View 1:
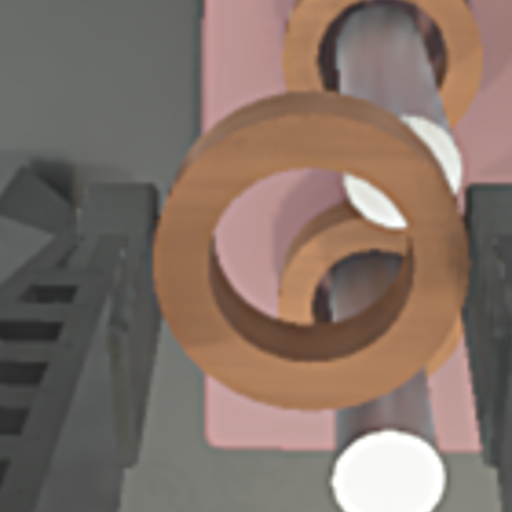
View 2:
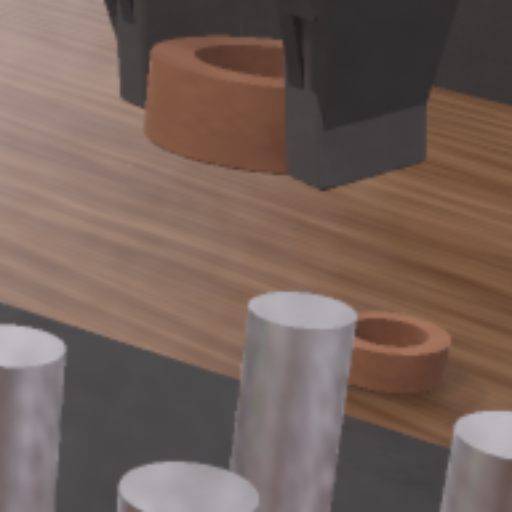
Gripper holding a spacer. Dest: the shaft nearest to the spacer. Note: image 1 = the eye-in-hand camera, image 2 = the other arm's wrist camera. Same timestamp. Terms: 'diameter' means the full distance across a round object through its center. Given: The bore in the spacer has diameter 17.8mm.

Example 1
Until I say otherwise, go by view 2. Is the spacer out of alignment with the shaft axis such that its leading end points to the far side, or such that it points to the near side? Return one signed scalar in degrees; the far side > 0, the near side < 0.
-1
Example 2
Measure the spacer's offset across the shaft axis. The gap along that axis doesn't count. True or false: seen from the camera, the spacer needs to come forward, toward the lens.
True
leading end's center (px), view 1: [311, 234]
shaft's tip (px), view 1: [402, 172]
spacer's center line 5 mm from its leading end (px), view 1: [311, 252]
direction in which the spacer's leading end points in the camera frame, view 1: [0.00, -0.23, 0.97]
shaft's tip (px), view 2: [302, 310]
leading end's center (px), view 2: [265, 143]
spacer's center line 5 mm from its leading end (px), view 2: [271, 99]
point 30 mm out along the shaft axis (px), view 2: [337, 36]
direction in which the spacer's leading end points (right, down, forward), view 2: [-0.08, 0.92, 0.39]
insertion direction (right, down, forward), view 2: [-0.06, 0.92, 0.40]
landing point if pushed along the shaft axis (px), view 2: [250, 284]
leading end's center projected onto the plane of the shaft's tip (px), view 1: [312, 179]
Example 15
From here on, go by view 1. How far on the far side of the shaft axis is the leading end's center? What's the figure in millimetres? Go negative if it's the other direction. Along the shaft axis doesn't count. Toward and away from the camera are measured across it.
0
